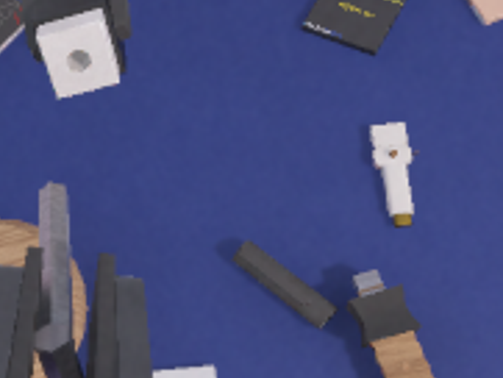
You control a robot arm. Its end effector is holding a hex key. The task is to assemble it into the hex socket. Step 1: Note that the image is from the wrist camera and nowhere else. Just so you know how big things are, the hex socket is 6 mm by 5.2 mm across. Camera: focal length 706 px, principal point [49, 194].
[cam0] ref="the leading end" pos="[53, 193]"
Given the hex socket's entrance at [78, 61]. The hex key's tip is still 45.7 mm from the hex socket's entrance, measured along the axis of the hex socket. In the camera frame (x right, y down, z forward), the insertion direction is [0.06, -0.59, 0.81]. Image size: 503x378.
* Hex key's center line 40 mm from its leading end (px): [56, 359]
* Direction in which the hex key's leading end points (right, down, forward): [0.00, -0.56, 0.83]
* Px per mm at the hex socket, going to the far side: 4.0
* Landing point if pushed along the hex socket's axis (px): [64, 78]
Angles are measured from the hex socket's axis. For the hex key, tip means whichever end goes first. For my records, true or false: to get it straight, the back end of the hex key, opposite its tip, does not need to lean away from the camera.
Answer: False
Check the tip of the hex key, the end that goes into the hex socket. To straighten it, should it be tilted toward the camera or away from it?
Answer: Toward the camera
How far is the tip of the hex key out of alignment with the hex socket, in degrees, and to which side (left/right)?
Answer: 3.6 degrees, left
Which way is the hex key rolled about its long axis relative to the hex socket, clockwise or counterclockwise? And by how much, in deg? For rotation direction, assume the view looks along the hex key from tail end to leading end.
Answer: Hard to tell from this view: somewhere between 15.0 degrees clockwise and 16.0 degrees counterclockwise. A closer look or another angle would help.
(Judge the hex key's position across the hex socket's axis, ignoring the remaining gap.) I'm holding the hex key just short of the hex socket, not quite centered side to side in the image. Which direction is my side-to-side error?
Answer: Leftward.
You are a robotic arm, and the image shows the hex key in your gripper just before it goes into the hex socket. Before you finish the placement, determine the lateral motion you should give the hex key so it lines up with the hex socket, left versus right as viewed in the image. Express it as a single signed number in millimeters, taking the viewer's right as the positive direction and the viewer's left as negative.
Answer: +3 mm
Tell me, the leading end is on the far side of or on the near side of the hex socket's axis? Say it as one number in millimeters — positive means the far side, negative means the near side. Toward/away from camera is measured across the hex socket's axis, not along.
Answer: 5
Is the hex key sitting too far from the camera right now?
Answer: Yes
